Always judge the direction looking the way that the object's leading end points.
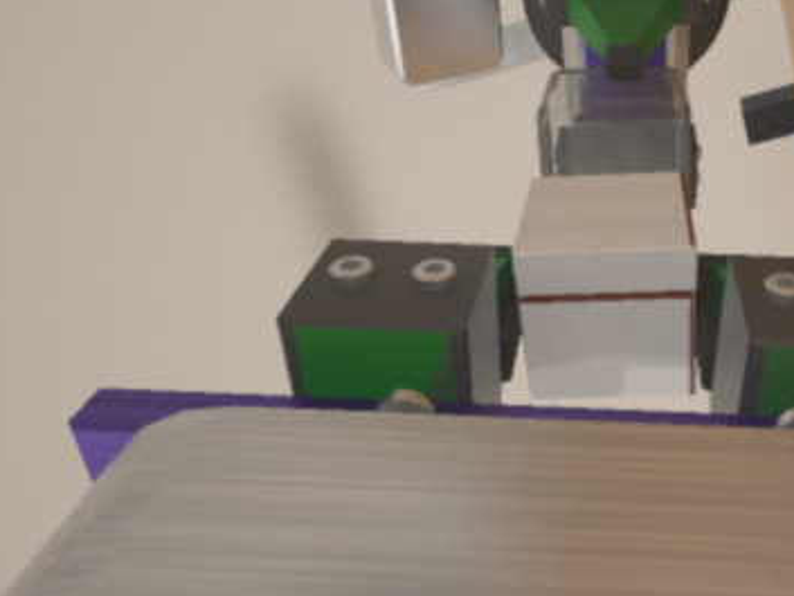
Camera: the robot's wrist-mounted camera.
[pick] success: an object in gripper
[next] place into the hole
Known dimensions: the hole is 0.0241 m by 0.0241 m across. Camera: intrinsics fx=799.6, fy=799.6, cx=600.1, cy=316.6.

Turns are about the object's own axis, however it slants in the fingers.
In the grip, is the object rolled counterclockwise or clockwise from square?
counterclockwise
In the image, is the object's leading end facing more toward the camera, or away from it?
away
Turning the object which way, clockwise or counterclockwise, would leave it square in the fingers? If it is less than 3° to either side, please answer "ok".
clockwise
